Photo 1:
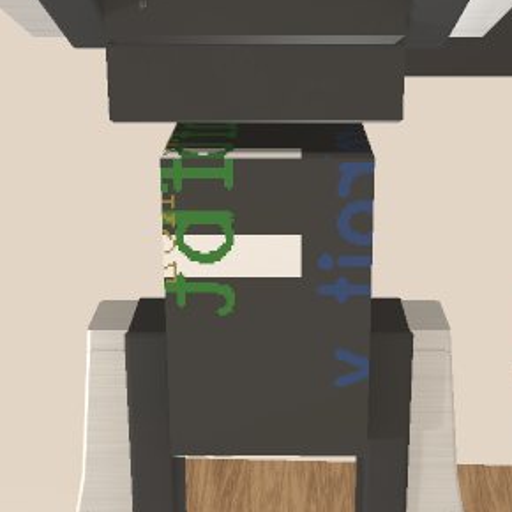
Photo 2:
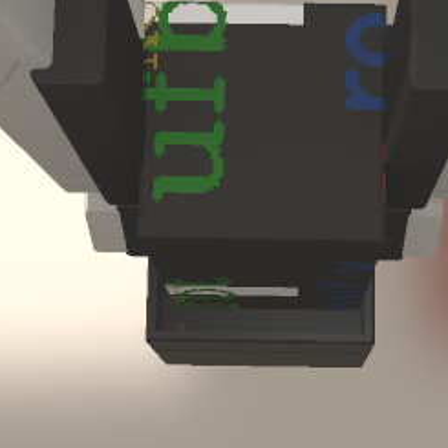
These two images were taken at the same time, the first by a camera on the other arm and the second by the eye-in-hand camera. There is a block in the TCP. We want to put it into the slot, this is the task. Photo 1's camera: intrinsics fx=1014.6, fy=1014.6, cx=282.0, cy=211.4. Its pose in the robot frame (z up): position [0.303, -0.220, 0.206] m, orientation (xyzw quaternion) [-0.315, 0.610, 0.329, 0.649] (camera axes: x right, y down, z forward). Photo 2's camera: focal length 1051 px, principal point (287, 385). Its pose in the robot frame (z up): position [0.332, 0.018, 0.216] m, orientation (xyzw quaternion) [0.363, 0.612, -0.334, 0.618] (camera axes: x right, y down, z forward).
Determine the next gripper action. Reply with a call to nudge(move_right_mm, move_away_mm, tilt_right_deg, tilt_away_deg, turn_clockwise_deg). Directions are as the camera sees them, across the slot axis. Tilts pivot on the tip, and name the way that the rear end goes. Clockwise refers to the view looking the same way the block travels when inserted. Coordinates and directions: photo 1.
nudge(-1.2, 0.1, 0, 0, 0)

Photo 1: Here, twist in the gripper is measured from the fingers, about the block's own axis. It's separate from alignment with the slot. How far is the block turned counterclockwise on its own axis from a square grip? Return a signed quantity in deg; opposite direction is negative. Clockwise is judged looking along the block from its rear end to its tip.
0.0
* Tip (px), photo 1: (268, 130)
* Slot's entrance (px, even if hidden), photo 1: (259, 96)
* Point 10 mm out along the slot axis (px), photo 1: (259, 172)
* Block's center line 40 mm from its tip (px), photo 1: (269, 410)
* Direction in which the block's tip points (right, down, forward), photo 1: [0.00, -0.96, -0.29]
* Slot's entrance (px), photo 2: (262, 230)
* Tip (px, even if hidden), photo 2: (269, 221)
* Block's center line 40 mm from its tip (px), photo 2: (263, 117)
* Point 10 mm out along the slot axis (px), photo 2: (260, 211)
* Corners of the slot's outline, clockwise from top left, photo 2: (161, 128), (366, 131), (364, 334), (155, 330)
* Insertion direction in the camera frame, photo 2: [0.00, 0.11, 0.99]
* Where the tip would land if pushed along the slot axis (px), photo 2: (270, 229)
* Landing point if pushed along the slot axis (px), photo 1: (268, 96)
